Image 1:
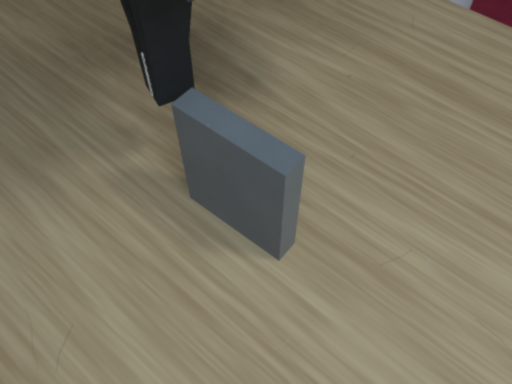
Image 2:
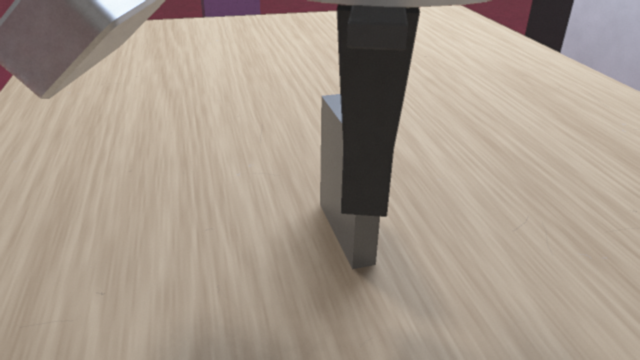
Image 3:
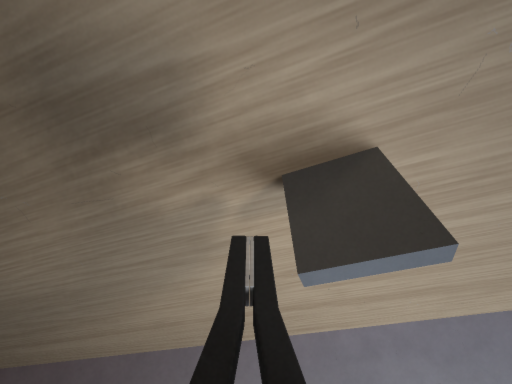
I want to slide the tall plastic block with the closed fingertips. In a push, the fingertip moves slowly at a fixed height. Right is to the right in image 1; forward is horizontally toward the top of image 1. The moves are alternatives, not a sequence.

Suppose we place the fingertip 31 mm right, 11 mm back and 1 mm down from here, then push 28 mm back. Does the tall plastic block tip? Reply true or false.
true

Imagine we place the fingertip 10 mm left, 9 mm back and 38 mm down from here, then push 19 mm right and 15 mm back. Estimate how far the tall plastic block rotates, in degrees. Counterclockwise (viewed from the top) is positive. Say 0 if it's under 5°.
0

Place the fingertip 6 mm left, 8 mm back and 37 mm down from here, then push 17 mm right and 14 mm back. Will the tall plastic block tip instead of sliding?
No.

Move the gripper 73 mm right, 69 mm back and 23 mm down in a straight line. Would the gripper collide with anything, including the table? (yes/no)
yes
